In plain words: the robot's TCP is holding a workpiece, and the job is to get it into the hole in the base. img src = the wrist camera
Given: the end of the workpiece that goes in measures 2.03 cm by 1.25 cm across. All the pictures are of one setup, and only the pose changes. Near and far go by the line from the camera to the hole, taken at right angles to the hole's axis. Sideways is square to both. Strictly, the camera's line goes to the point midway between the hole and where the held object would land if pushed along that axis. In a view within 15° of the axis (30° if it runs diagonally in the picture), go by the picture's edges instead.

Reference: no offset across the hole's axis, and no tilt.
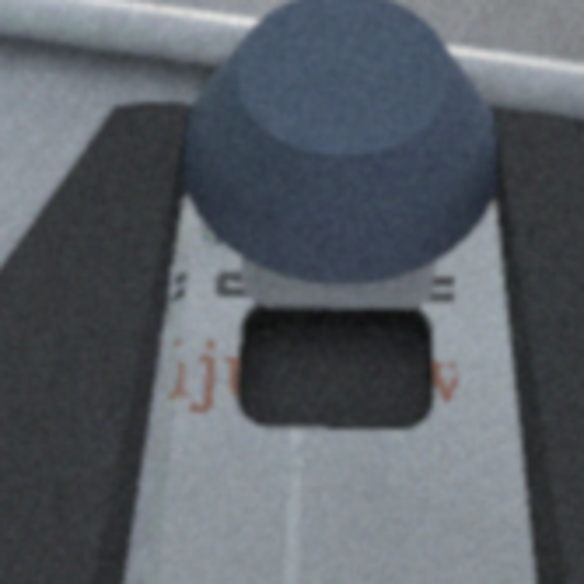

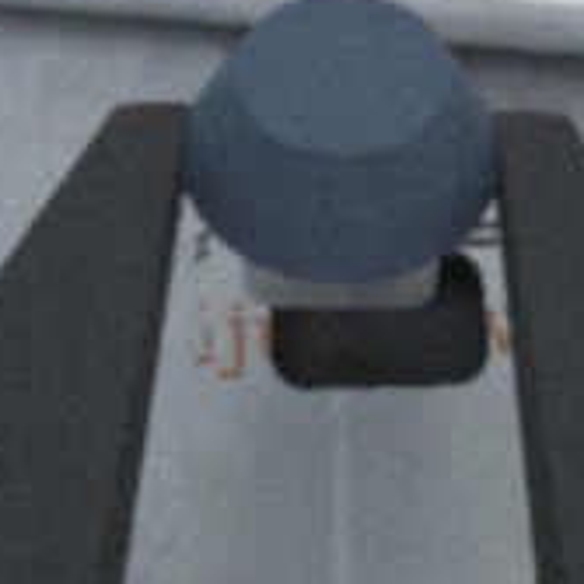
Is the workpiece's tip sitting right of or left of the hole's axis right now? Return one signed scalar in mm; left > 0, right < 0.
4.1
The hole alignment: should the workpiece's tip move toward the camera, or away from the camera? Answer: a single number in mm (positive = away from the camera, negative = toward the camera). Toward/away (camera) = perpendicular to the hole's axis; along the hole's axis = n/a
-3.6

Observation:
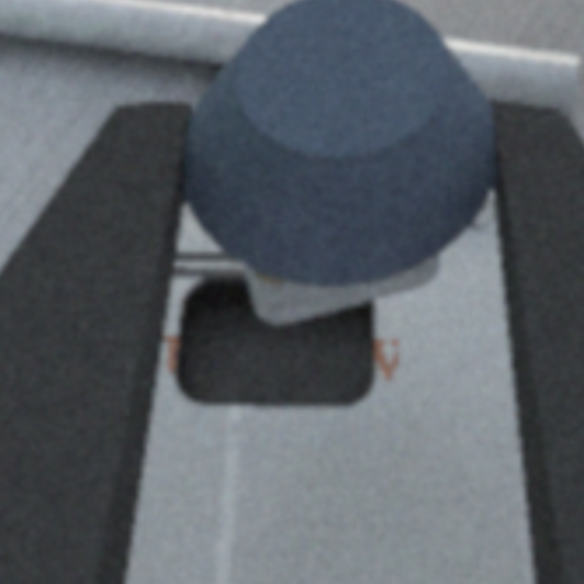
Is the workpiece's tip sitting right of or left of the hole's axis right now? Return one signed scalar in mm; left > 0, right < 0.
-7.3
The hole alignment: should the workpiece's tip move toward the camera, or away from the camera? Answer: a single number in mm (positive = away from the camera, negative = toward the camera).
2.2

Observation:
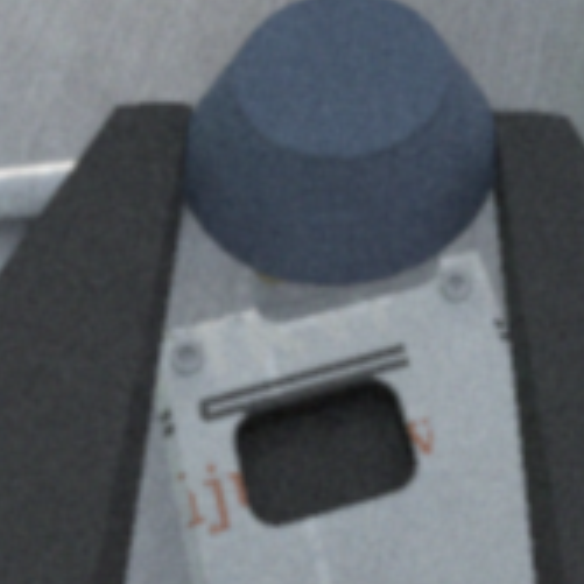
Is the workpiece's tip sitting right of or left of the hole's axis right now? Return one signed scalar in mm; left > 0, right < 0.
-1.2
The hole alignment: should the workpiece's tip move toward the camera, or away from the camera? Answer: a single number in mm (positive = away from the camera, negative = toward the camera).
0.1

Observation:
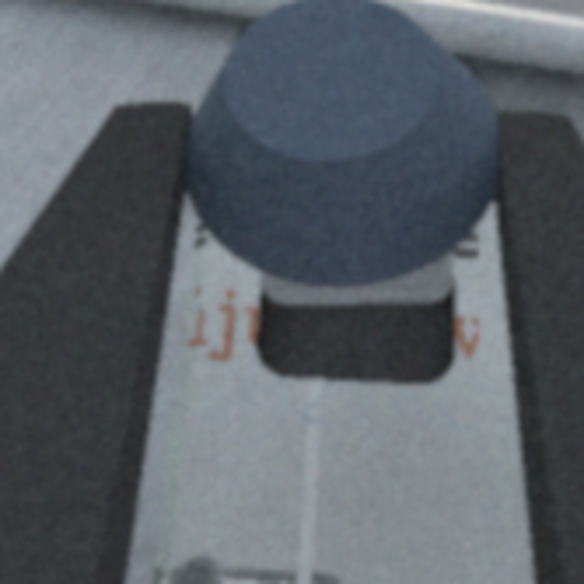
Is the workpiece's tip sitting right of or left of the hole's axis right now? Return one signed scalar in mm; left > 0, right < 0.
0.1
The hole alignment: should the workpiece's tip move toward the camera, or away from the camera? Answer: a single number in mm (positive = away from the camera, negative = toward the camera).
2.5

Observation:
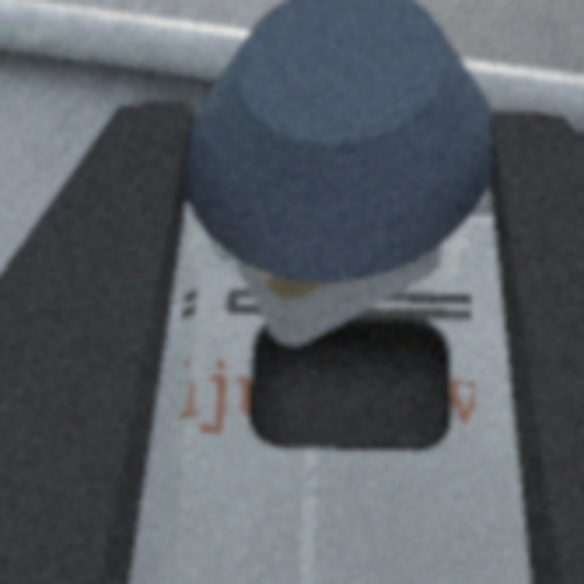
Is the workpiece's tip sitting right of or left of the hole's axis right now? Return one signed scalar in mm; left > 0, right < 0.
1.7
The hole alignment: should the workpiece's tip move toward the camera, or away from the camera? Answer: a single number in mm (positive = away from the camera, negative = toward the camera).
-1.8

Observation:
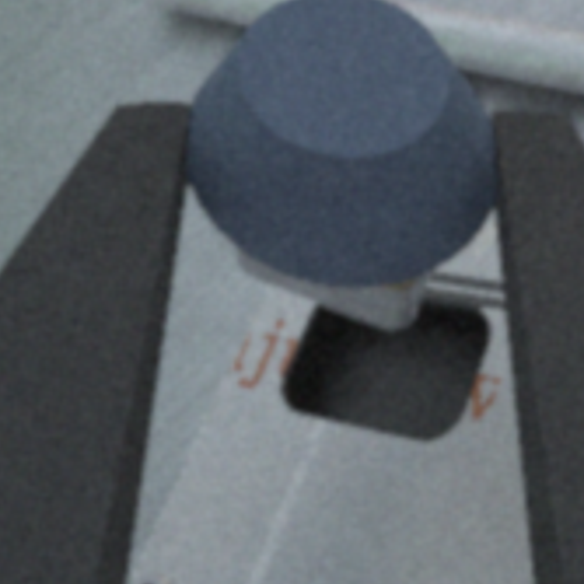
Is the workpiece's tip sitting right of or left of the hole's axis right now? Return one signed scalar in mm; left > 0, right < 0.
-3.0
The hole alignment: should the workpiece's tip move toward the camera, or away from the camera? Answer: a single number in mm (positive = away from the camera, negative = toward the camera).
-3.2

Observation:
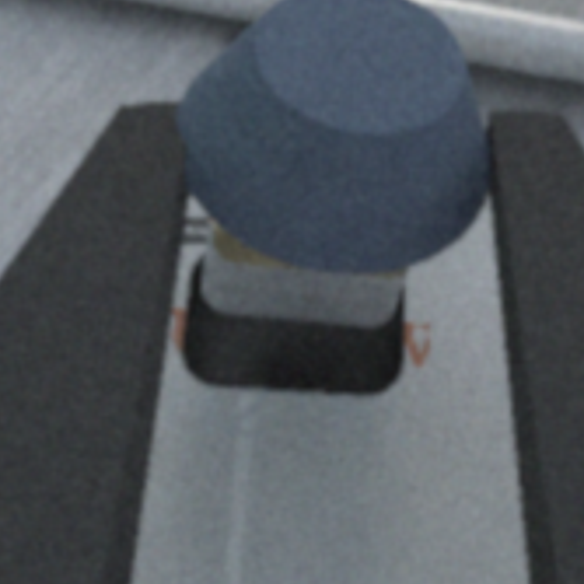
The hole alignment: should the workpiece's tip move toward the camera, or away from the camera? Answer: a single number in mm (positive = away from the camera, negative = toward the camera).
-2.8
